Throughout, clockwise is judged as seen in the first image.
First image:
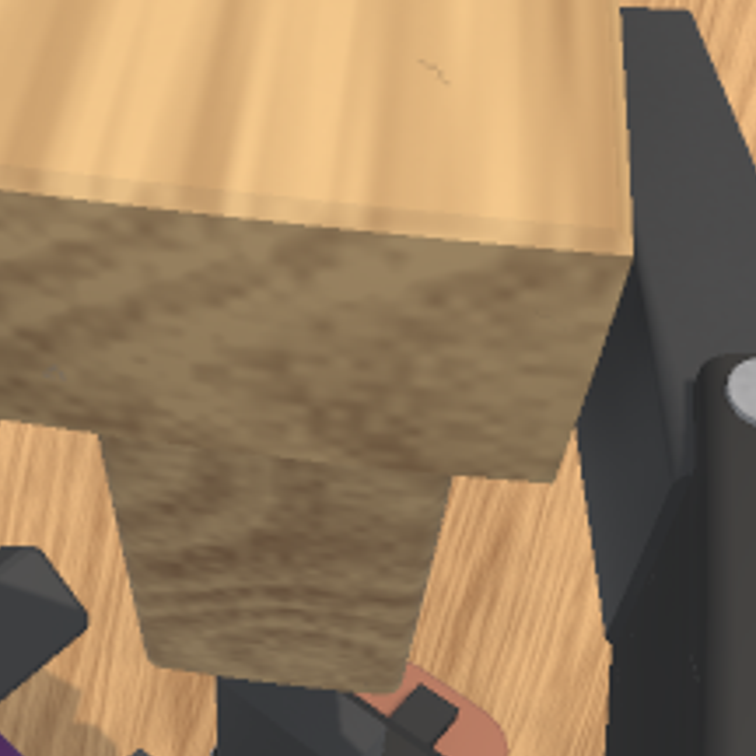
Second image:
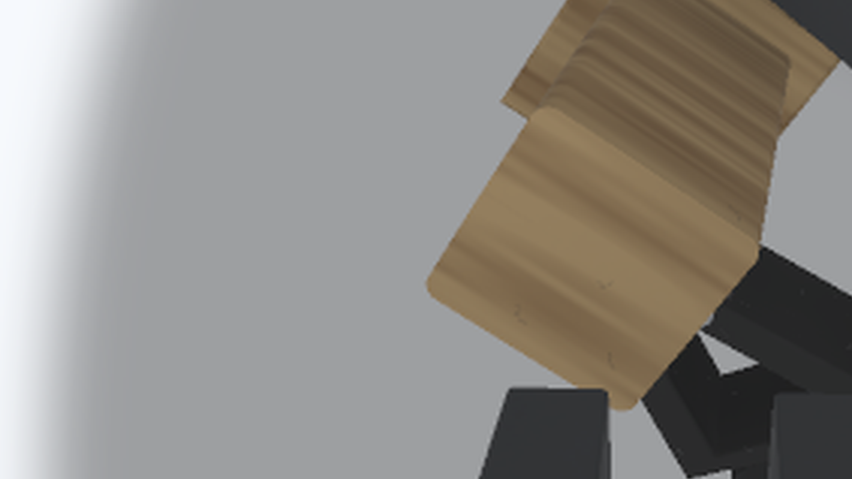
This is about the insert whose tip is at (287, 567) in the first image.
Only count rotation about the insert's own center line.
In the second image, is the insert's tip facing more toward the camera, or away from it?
toward
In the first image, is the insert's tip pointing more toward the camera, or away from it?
away
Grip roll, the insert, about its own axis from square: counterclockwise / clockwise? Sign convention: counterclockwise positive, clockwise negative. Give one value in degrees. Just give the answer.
-6
